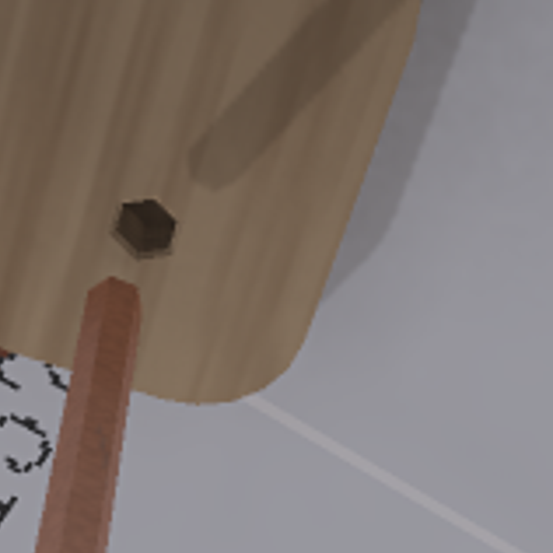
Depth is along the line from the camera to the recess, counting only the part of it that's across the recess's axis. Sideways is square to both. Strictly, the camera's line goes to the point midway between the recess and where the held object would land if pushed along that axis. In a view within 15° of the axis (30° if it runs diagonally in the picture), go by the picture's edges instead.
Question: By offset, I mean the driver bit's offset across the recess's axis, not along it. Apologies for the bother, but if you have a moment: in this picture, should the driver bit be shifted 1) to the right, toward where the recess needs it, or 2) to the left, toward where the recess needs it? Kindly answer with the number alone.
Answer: 1
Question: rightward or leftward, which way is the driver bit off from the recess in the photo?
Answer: leftward
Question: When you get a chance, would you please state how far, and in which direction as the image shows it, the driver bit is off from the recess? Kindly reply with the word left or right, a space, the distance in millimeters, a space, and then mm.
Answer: left 1 mm
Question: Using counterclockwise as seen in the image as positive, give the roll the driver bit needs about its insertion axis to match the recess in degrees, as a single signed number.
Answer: -24
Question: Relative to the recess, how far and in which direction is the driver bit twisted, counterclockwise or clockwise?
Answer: It's twisted 24° counterclockwise.
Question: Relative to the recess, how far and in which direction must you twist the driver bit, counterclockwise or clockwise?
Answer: Twist it 24° clockwise.
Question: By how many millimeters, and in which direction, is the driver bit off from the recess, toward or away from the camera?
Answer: 4 mm away from the camera
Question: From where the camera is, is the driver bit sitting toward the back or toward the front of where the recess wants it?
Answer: back
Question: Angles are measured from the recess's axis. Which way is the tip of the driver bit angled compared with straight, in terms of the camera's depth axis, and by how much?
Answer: Away from the camera, 5°
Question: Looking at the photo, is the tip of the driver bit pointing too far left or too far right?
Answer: It's pointing too far left.
